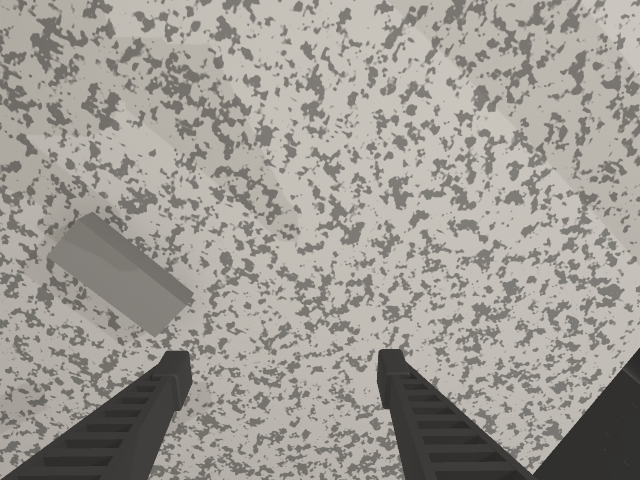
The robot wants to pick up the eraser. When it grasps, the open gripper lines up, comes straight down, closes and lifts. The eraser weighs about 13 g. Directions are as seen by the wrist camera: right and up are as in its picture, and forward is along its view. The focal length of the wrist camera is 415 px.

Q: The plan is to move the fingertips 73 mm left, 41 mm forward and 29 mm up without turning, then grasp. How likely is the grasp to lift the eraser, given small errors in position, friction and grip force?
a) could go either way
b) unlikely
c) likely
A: c
